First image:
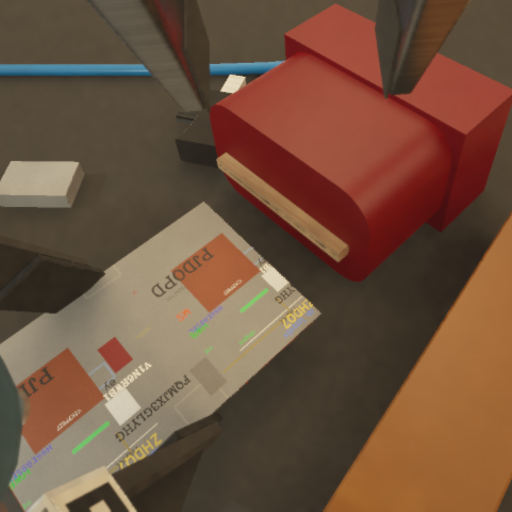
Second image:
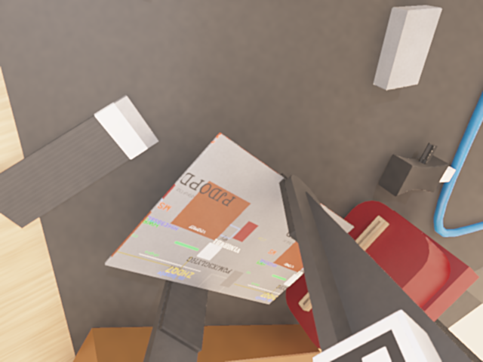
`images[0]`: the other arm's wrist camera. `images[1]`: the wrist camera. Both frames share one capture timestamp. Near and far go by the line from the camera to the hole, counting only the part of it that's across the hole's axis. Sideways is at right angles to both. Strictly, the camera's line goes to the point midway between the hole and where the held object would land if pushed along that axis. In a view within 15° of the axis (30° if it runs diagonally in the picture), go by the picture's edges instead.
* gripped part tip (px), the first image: (259, 254)
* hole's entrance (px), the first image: (273, 207)
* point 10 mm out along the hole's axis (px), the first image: (250, 224)
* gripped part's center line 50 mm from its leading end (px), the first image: (121, 363)
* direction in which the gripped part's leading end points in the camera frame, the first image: [0.72, -0.54, 0.44]
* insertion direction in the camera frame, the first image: [0.72, -0.54, 0.44]
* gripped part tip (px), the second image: (309, 266)
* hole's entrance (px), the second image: (340, 263)
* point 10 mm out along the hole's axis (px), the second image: (330, 259)
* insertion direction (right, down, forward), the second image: [0.64, 0.38, 0.67]
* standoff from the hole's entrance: 14 mm
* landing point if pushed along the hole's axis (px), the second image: (324, 272)
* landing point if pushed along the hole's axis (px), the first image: (292, 227)

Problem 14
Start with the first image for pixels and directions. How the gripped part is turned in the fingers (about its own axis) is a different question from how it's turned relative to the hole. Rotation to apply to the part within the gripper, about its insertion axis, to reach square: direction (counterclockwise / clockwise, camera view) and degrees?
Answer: clockwise, 9°

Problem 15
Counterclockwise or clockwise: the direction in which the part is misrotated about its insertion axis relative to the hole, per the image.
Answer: clockwise

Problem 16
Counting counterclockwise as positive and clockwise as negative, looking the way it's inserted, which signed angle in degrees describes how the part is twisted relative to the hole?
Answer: -6°

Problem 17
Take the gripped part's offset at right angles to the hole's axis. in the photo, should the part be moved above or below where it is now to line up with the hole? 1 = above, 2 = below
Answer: 1

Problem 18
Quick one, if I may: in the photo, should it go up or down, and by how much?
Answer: Up, 9 mm

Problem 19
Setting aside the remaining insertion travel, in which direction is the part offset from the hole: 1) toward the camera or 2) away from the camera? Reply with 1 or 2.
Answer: 1

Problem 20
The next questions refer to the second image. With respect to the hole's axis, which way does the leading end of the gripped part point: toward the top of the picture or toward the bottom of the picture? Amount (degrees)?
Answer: 0°

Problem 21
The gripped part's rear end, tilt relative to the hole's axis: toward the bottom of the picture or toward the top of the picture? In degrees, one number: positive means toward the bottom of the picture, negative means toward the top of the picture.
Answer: 0
